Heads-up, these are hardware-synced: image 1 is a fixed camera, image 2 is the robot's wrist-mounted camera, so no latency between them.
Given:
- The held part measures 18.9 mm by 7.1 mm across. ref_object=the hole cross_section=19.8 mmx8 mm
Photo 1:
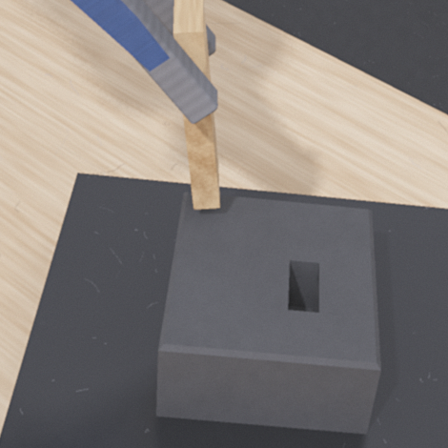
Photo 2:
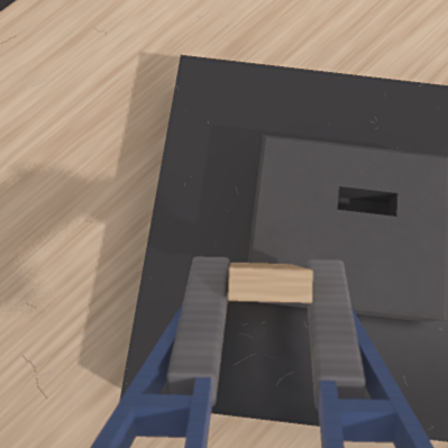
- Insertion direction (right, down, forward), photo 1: [-0.10, 0.74, 0.67]
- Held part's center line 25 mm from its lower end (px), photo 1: (198, 111)
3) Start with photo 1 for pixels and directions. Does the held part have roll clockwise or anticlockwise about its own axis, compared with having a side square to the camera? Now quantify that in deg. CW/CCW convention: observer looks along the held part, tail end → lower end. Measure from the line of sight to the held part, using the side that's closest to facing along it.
3° clockwise
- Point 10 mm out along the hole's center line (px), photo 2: (373, 194)
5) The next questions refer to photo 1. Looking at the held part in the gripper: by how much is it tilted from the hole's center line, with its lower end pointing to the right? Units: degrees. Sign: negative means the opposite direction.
+7
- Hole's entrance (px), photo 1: (304, 285)
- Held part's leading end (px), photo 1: (206, 187)
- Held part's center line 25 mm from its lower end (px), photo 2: (264, 279)
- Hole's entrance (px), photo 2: (367, 201)
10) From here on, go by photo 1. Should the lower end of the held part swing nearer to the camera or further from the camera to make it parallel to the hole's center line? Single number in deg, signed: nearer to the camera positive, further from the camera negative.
+2
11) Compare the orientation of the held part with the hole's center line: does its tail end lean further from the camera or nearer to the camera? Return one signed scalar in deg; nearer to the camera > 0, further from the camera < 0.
+2
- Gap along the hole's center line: 5 mm
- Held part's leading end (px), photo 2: (260, 275)
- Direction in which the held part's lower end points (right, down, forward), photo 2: [-0.06, 0.20, 0.98]
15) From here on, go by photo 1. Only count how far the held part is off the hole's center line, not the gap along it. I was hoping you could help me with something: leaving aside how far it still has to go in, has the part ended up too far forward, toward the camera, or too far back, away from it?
back
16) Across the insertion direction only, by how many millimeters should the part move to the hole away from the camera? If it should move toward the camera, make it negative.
-32 mm
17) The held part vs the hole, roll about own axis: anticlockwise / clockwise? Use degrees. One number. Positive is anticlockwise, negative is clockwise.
+5
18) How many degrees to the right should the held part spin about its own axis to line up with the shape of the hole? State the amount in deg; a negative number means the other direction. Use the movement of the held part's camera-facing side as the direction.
-5
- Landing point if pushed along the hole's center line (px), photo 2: (260, 276)
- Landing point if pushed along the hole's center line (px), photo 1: (205, 200)
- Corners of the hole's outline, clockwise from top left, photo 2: (339, 186), (397, 193), (396, 216), (337, 209)
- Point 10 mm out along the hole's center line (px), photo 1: (308, 256)
